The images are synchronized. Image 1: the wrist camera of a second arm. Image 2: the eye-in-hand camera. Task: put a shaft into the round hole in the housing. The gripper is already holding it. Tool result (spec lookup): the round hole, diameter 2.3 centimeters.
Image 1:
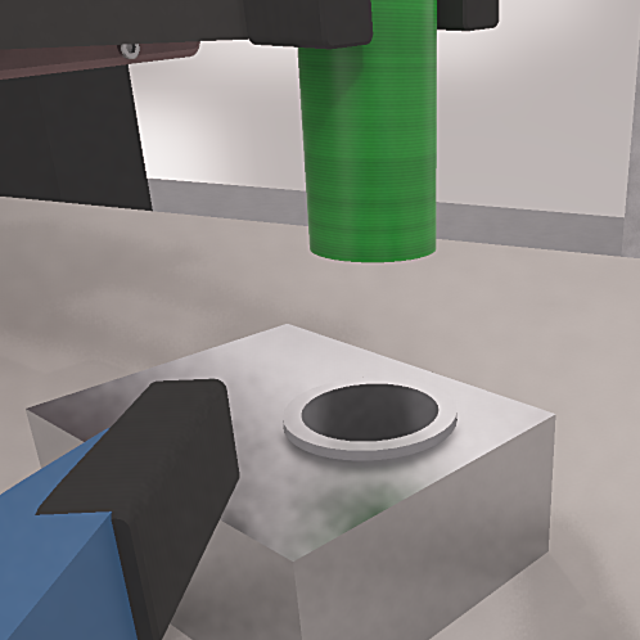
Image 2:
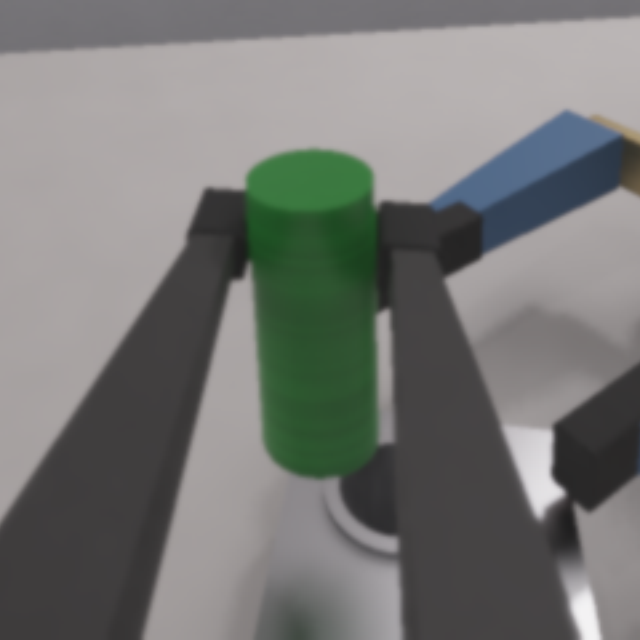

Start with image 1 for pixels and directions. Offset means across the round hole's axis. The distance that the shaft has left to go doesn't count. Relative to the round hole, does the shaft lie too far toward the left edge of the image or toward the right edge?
It lies too far toward the right edge.

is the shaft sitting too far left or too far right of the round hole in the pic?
too far right

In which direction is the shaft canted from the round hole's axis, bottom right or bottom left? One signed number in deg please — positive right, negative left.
-1

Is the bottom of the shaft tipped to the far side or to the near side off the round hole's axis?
Near side

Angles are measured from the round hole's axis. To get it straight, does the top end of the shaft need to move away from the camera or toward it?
Toward

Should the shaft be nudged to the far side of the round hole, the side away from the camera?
No

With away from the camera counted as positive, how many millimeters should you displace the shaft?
-18 mm

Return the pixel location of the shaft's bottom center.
(373, 247)

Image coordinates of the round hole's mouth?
(370, 410)

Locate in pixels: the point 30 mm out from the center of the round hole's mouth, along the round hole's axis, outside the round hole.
(360, 231)

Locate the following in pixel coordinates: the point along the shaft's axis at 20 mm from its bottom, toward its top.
(369, 124)

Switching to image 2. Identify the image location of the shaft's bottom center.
(320, 430)

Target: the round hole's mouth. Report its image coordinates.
(395, 487)

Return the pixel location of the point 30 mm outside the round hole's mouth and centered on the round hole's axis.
(399, 362)

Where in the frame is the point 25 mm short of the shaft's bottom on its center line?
(315, 314)

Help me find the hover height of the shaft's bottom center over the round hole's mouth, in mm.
23 mm

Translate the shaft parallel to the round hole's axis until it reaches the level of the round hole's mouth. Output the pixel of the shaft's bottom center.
(319, 527)

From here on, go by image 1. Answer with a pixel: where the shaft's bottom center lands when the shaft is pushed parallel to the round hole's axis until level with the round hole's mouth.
(379, 369)
